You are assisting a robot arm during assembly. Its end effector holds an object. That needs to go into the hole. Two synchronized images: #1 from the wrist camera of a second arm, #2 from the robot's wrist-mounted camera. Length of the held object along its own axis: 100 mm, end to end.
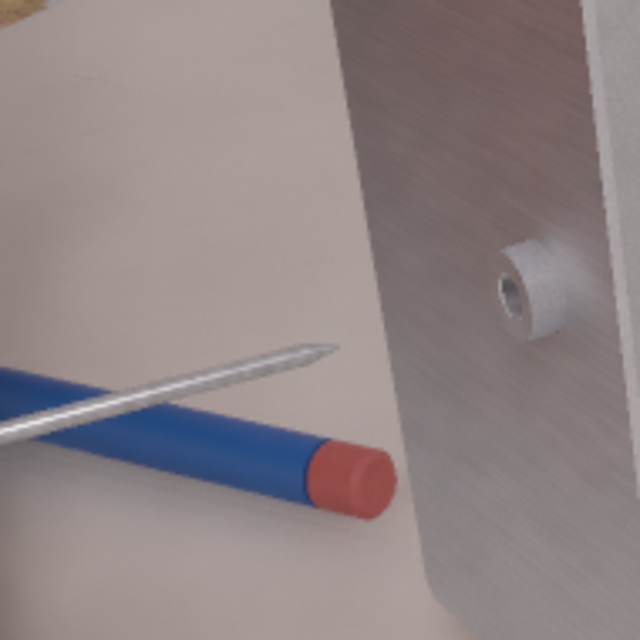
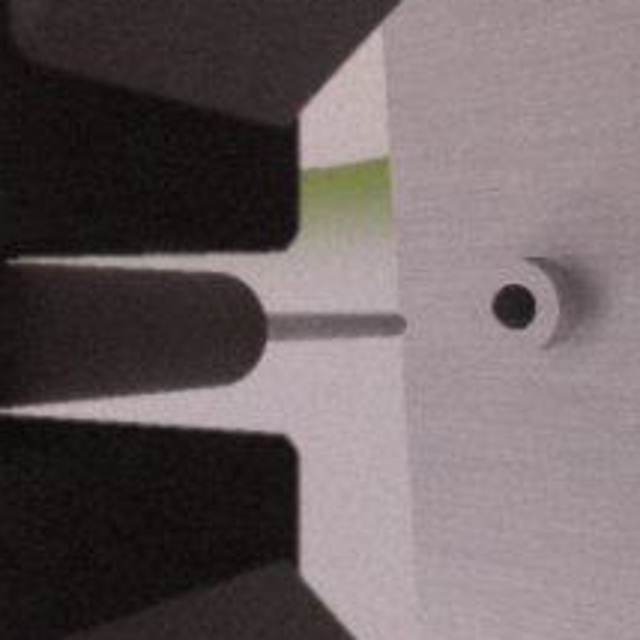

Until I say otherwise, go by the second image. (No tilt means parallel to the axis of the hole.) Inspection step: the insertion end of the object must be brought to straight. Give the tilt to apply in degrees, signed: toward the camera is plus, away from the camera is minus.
18.5°
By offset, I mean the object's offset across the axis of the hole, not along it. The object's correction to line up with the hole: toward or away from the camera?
Away
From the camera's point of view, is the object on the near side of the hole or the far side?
The near side.
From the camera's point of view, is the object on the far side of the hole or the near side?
The near side
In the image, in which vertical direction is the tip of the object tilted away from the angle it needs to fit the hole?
Down
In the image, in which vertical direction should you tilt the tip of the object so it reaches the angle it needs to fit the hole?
Up
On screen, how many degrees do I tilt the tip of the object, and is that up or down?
1.8°, up
